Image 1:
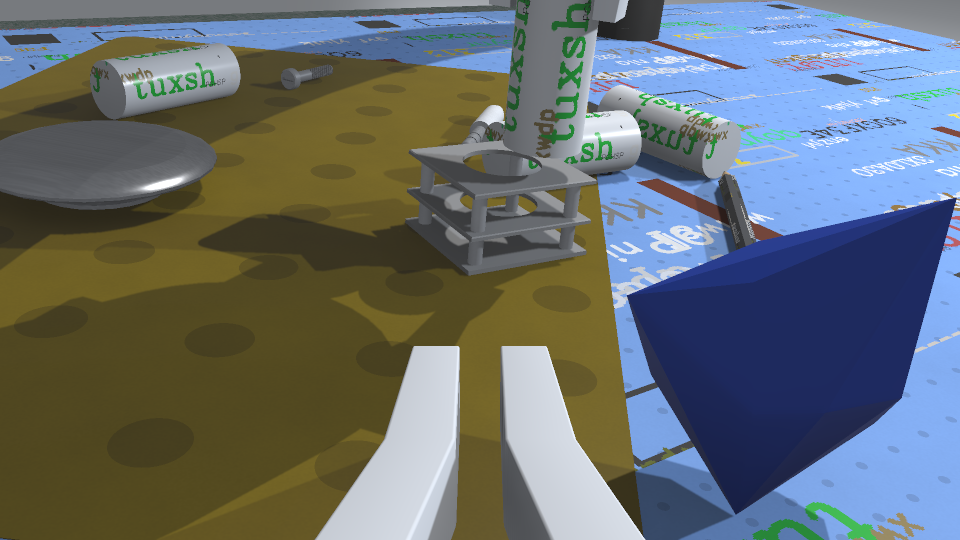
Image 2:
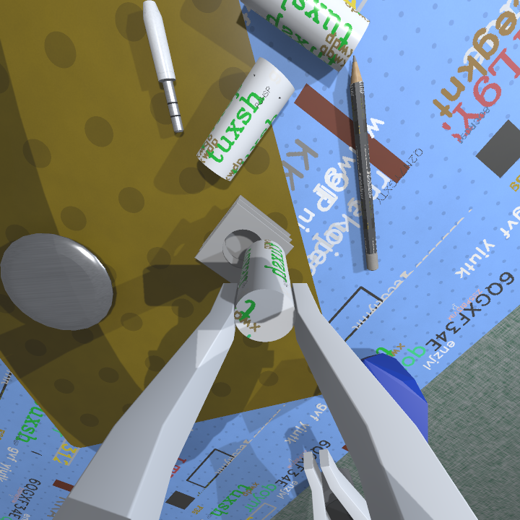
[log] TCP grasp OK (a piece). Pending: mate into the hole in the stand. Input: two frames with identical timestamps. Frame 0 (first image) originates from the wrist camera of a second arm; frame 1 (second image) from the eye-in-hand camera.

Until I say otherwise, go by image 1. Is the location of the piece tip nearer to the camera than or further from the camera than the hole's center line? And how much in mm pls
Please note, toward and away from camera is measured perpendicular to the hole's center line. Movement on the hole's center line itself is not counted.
Nearer, 7.3 mm

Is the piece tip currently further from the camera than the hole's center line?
No

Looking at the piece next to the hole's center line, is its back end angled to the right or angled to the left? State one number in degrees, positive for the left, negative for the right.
0

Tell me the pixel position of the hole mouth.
(502, 162)

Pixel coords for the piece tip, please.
(541, 145)

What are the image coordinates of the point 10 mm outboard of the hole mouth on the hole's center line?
(505, 135)

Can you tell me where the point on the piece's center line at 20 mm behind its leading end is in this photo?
(548, 88)

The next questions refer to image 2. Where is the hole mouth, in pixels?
(243, 249)

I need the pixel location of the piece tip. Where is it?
(264, 259)

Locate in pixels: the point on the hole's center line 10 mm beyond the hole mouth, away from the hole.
(242, 254)

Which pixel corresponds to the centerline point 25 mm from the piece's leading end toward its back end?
(264, 275)

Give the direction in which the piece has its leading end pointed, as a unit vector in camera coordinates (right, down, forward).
[0.00, -0.37, 0.93]

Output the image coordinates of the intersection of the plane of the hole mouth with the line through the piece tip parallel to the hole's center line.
(264, 253)

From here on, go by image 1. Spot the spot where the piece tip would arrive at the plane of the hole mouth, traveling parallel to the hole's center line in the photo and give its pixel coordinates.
(538, 172)
